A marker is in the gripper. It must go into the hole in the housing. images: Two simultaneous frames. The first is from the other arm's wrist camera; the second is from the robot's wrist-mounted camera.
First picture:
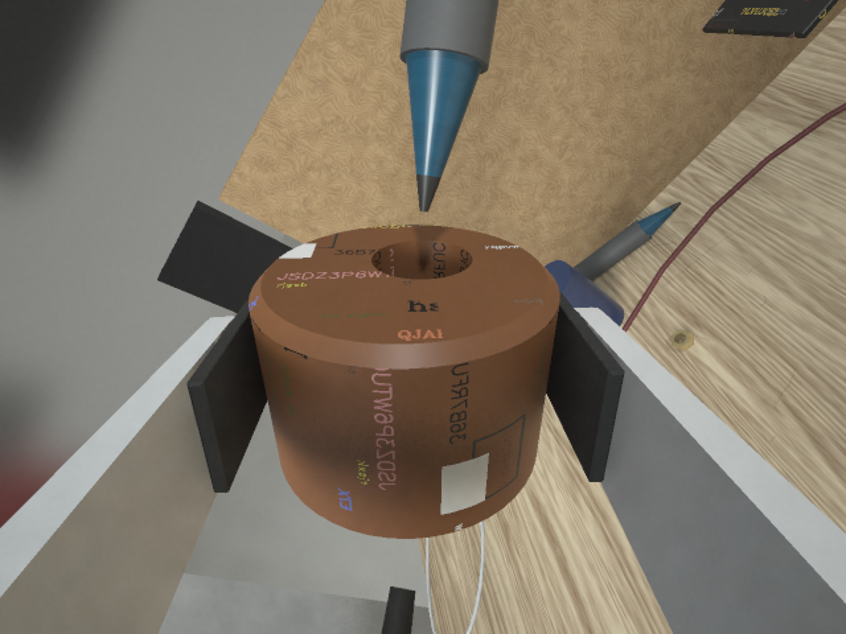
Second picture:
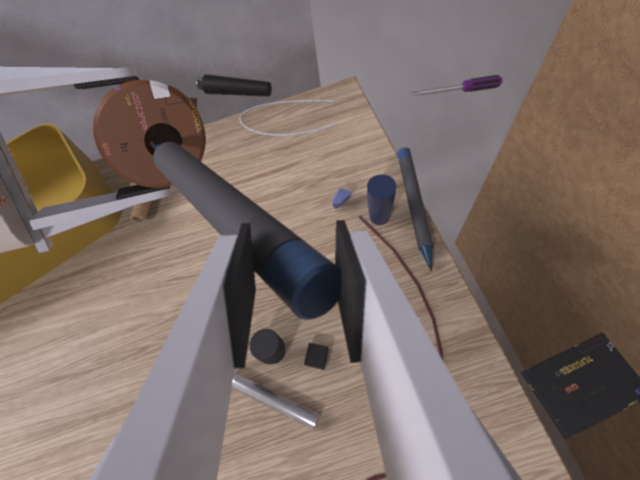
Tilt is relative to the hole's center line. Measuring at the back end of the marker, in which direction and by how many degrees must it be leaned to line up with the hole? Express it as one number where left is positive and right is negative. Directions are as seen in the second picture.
+17°

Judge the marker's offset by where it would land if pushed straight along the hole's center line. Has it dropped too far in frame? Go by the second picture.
Yes

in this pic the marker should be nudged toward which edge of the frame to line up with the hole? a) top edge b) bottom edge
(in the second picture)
a

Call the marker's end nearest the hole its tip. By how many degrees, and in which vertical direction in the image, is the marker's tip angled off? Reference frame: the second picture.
6° up

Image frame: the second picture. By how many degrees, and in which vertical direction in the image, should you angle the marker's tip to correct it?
6° down

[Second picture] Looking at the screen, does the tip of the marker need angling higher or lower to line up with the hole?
Lower

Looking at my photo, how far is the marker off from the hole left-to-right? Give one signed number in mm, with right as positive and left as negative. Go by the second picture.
-2.8 mm

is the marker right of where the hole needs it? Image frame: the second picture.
no

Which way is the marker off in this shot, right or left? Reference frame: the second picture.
It's off to the left.
